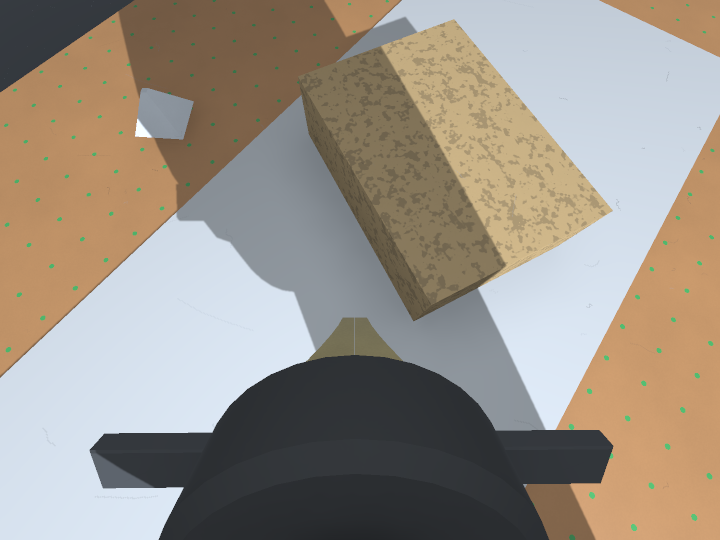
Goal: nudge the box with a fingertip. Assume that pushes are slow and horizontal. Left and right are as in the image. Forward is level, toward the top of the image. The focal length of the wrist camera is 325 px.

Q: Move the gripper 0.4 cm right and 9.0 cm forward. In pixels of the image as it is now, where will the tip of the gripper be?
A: (362, 158)

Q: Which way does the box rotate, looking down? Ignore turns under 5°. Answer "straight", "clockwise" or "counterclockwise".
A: clockwise
